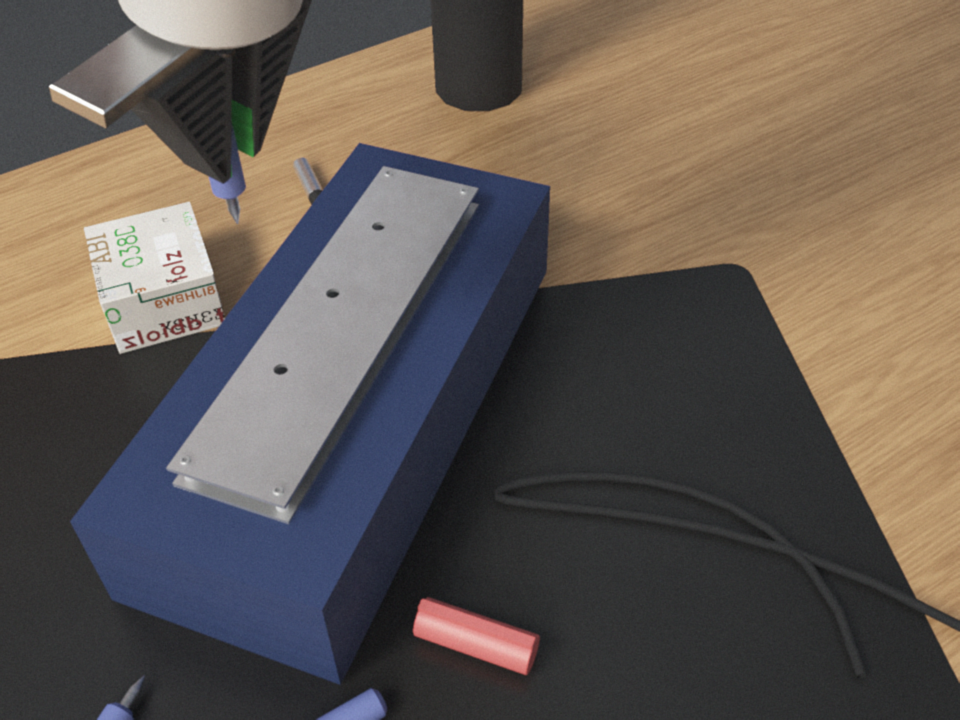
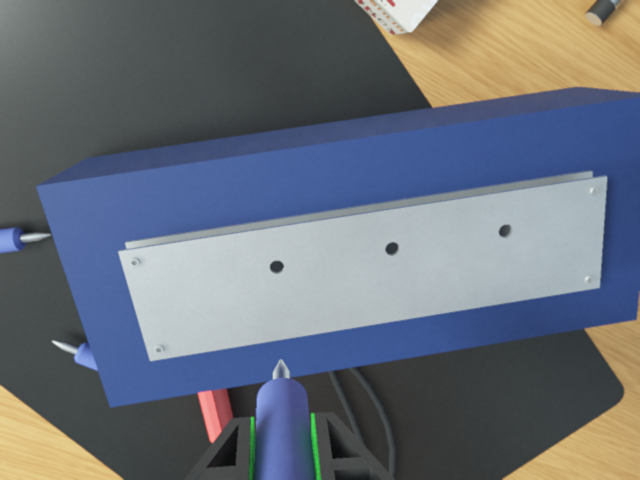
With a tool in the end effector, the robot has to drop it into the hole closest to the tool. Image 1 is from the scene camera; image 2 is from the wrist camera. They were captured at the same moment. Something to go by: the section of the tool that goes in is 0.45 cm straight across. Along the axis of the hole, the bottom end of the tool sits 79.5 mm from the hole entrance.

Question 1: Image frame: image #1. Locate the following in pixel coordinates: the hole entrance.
[280, 369]
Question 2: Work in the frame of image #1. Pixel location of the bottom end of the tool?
[237, 223]
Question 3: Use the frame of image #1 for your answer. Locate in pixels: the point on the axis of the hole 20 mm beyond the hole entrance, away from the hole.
[273, 337]
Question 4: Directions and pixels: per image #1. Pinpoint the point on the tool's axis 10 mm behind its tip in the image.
[232, 202]
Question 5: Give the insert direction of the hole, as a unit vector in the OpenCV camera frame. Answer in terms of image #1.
[0.01, 0.67, 0.74]
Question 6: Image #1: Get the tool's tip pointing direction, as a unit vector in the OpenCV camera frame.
[0.01, 0.67, 0.74]
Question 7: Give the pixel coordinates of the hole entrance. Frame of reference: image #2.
[276, 267]
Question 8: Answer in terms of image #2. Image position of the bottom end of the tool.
[280, 360]
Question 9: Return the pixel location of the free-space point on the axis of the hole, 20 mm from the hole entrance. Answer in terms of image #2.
[277, 286]
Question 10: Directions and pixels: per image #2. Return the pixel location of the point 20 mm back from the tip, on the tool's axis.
[282, 406]
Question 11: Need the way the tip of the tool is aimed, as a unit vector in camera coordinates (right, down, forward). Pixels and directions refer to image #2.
[-0.09, -0.34, 0.94]
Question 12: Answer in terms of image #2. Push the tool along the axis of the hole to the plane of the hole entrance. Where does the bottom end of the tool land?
[277, 255]
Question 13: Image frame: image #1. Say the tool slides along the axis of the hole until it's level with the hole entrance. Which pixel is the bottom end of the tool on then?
[271, 364]
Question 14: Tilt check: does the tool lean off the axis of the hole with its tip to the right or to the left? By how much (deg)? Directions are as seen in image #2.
0 deg
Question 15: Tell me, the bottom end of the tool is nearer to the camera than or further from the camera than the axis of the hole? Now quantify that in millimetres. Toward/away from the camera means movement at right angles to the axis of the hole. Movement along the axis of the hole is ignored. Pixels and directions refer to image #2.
5 mm nearer
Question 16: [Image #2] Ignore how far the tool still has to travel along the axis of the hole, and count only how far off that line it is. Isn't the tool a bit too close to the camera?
Yes
